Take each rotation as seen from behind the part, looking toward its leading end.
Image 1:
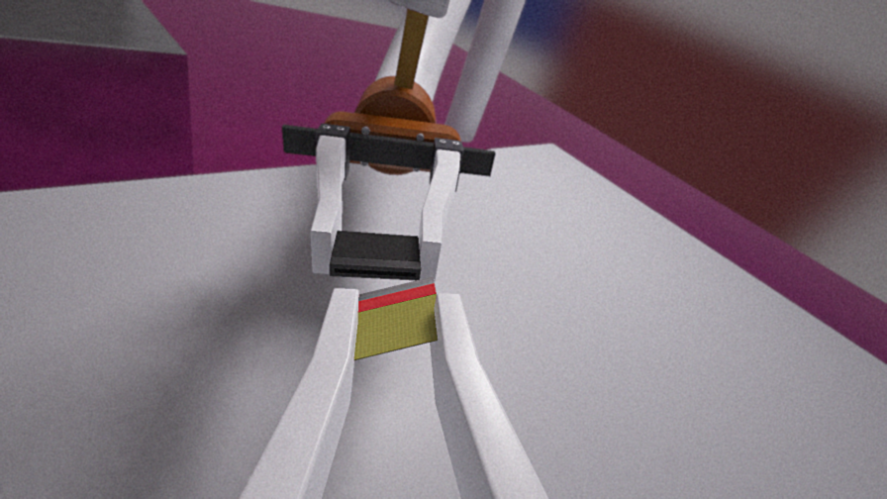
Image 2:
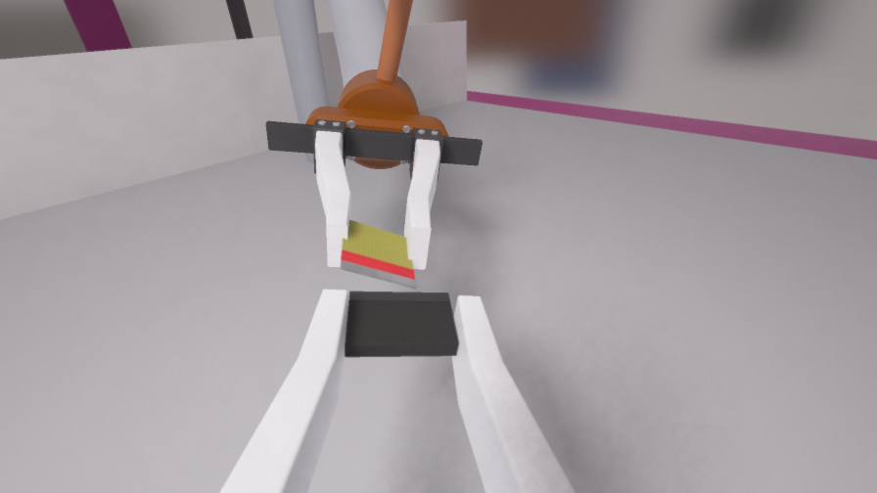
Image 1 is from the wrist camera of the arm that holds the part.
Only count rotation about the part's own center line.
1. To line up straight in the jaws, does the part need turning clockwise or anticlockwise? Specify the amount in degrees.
19° clockwise
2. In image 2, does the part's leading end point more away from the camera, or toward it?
Toward
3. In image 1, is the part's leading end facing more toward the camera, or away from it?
Away
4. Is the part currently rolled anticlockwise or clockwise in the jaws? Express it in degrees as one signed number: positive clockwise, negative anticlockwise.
-19
